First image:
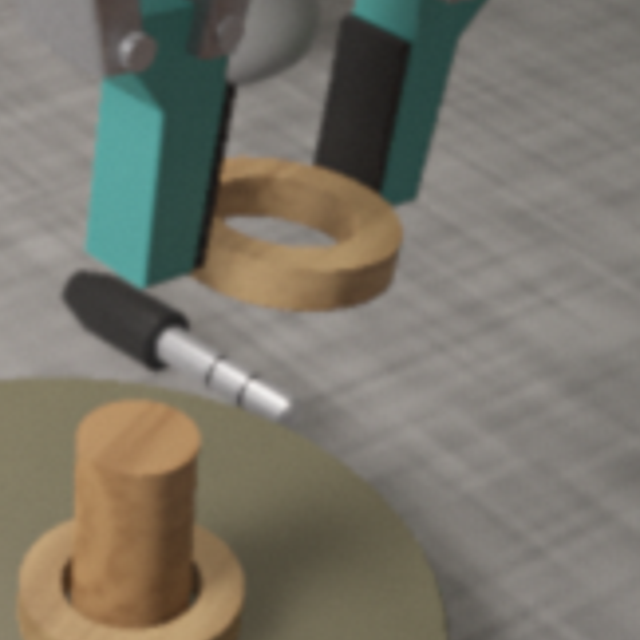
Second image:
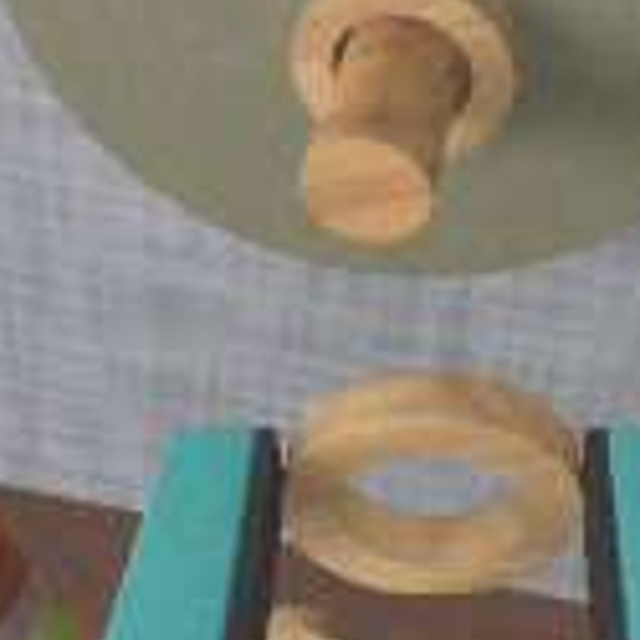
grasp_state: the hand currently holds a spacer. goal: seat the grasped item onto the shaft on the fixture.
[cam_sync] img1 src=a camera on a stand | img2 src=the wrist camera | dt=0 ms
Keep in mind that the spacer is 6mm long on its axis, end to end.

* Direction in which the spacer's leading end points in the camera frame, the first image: [-0.17, 0.93, 0.31]
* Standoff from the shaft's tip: 30 mm
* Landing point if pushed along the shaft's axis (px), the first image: [263, 436]
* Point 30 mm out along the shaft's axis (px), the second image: [306, 382]
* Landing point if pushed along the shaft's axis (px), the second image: [470, 267]
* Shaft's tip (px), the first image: [138, 437]
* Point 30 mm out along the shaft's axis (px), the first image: [146, 250]
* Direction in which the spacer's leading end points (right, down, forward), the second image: [0.00, -0.61, 0.80]

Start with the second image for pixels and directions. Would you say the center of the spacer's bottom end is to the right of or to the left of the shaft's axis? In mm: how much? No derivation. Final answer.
Right, 15 mm

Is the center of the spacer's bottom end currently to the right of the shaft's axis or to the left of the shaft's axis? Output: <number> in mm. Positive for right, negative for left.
15
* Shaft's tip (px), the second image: [365, 192]

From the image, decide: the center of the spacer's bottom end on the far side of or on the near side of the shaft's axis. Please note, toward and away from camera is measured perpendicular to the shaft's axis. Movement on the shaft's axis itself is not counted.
Far side
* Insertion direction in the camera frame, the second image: [0.14, -0.58, 0.80]
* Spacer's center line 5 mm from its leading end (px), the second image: [432, 502]
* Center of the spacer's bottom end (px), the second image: [433, 461]
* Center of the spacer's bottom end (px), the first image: [276, 252]

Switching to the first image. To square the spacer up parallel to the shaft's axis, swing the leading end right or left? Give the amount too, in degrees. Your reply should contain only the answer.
Right, 6.4 deg
